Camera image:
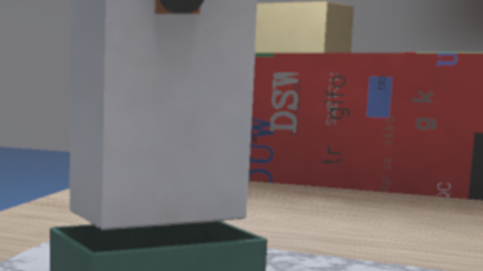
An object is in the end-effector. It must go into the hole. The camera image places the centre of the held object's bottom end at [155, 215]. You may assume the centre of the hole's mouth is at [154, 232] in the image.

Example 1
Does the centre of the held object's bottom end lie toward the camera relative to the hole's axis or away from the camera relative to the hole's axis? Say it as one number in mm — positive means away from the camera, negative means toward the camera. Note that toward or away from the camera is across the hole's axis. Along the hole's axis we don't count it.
3.9

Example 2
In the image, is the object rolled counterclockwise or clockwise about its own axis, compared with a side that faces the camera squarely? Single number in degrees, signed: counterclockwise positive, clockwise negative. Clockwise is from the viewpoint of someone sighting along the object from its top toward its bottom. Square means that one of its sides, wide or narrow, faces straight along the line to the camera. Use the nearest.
27

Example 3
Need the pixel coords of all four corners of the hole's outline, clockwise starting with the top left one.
[53, 227], [205, 216], [263, 238], [93, 252]

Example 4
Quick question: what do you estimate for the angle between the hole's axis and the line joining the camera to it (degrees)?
77 degrees

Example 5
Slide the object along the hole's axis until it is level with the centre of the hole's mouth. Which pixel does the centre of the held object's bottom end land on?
[155, 230]
